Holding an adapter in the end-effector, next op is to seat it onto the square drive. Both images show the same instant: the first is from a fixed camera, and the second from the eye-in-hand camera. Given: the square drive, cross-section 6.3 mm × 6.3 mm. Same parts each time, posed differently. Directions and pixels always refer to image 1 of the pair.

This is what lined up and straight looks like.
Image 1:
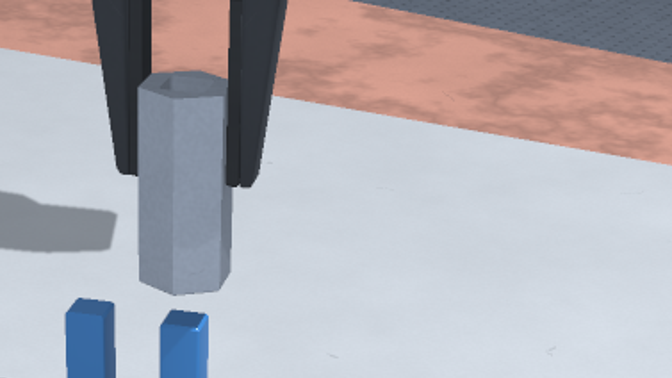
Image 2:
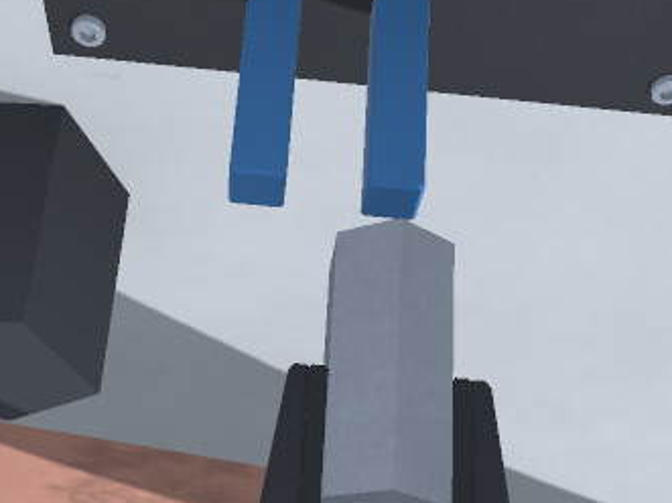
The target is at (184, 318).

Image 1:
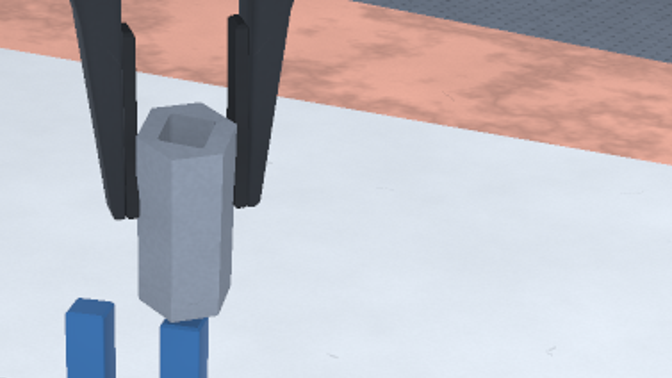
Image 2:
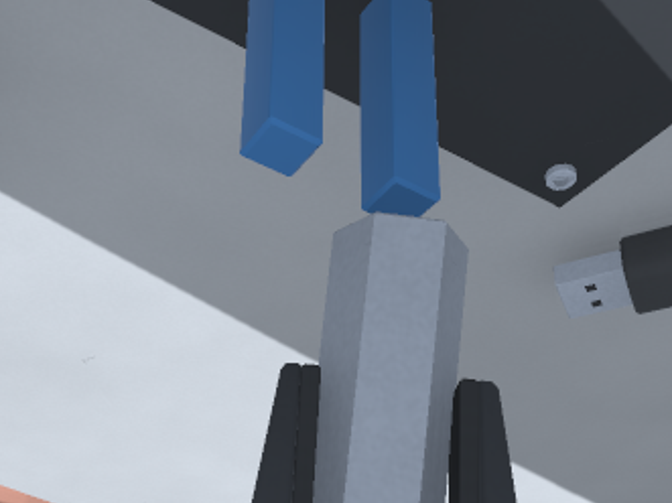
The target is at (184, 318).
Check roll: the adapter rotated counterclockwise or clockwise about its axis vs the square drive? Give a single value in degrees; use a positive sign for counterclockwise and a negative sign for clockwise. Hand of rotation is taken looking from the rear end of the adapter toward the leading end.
-1
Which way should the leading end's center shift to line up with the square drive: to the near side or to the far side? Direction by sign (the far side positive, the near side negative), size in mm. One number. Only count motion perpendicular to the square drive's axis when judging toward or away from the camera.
0
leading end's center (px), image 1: (185, 293)
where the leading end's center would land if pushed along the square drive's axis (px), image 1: (184, 318)

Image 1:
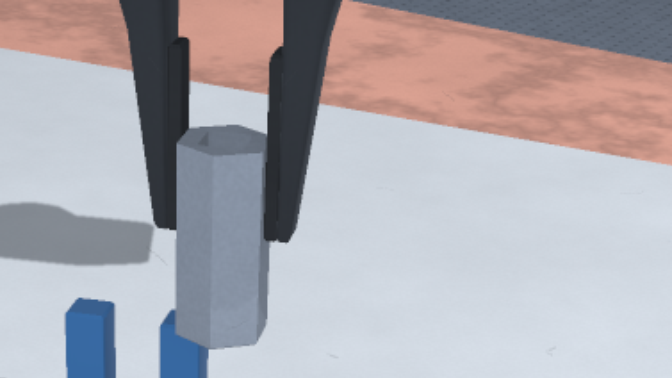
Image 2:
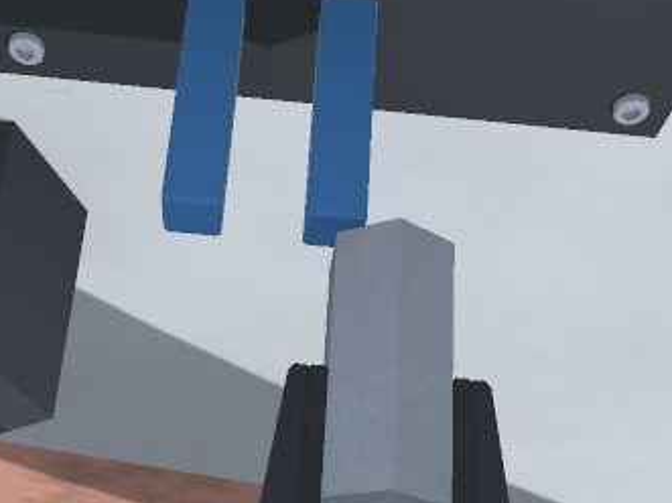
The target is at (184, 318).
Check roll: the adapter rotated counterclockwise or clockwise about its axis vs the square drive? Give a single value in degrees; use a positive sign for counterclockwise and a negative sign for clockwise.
0
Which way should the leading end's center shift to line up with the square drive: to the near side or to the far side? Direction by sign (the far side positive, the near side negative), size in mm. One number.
4
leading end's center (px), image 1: (221, 330)
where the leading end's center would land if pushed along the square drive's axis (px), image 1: (221, 331)

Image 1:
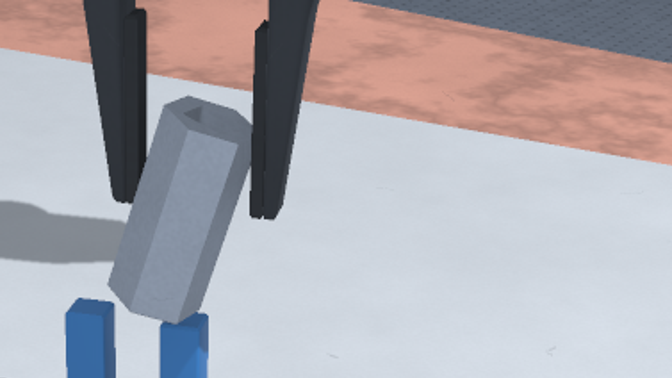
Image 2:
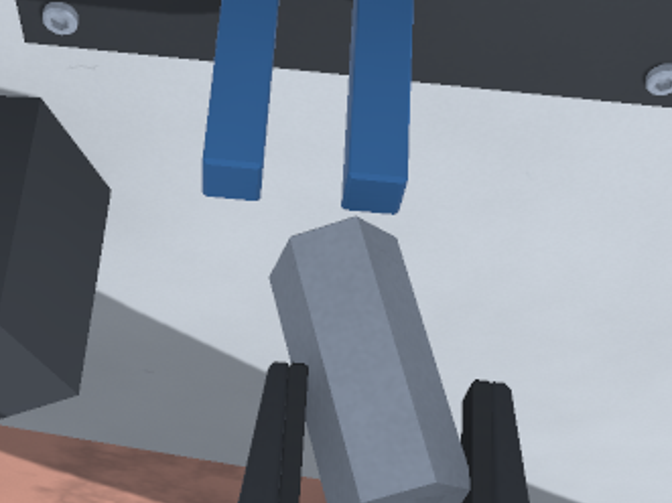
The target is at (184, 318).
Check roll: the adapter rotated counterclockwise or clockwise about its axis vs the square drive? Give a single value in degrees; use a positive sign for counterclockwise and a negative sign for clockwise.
-15
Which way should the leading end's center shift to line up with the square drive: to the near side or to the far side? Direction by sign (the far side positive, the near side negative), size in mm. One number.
3
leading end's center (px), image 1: (153, 299)
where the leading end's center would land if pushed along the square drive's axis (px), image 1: (153, 327)

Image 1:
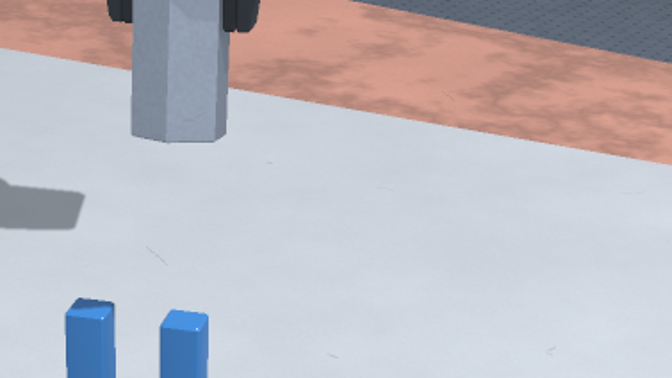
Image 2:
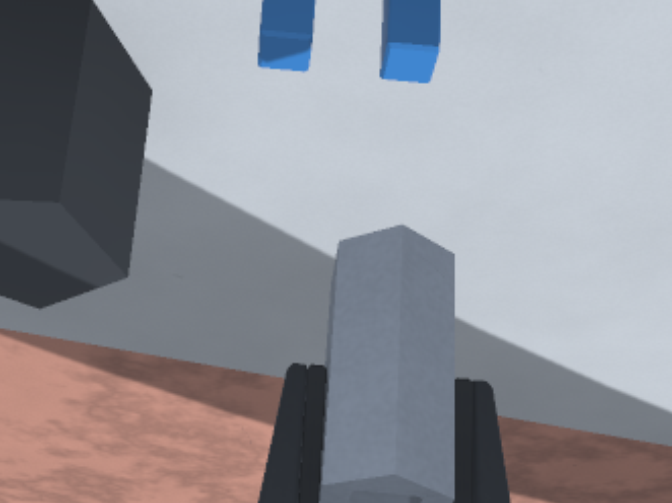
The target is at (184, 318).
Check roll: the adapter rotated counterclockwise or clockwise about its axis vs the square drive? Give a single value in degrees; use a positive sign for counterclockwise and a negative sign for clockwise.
0
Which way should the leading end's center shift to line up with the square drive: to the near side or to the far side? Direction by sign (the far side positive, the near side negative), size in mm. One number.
-2
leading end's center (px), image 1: (178, 136)
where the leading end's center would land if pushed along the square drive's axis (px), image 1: (177, 313)
